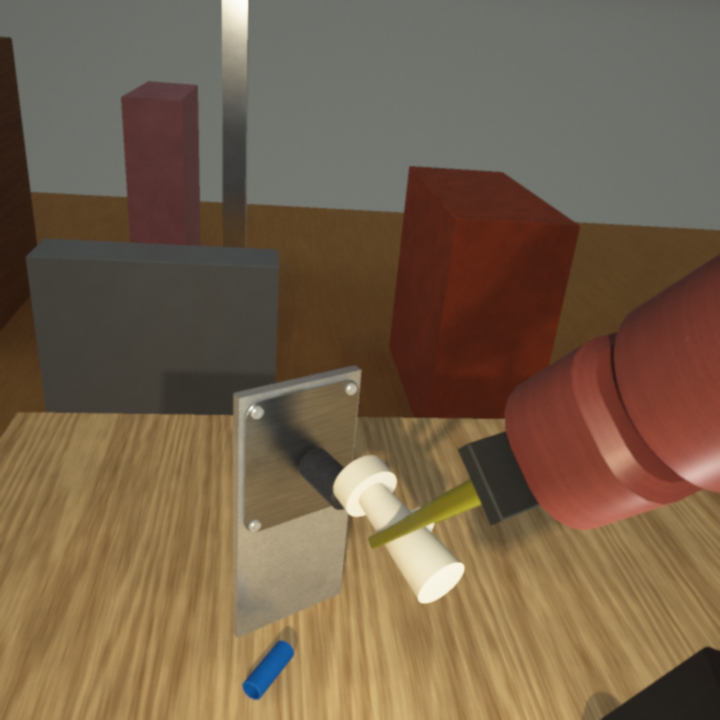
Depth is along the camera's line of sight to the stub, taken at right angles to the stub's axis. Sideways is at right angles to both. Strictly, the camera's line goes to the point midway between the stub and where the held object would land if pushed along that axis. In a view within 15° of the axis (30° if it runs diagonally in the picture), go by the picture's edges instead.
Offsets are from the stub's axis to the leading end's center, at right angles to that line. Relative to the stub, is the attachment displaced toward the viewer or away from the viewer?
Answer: Toward the viewer

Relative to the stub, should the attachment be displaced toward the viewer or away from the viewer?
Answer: Away from the viewer

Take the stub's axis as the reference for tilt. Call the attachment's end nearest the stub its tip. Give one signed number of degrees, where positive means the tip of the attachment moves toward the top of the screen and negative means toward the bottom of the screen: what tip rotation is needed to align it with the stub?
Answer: -8

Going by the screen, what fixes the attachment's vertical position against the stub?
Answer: Bring it lower

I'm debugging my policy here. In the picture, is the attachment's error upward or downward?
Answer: Upward

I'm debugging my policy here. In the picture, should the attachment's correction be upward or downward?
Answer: Downward

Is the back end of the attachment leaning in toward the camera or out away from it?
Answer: away
